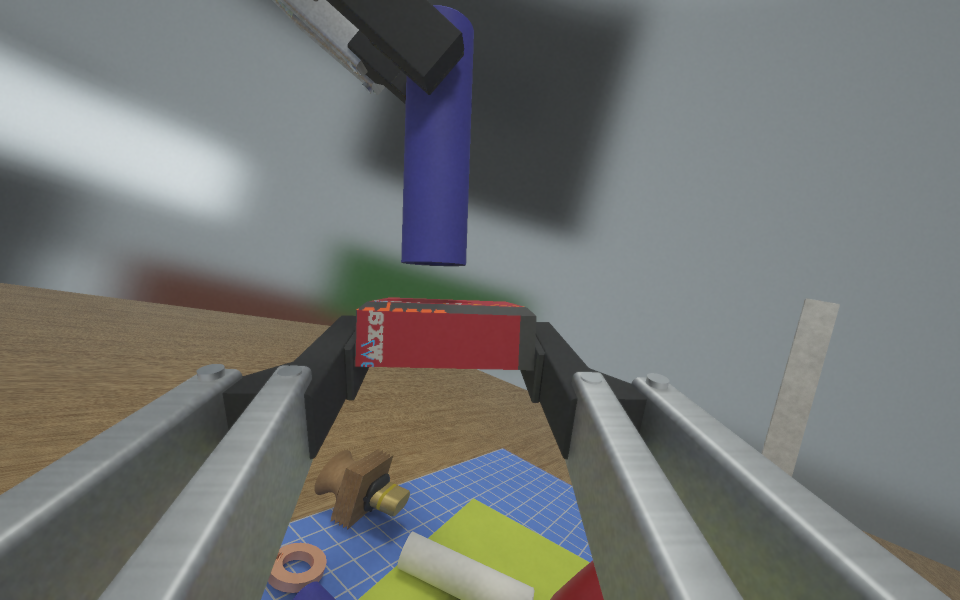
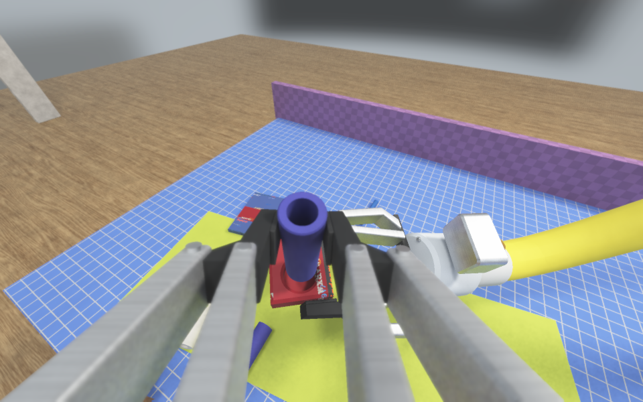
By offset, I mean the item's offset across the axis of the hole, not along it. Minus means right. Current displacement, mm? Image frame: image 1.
-1.1 mm
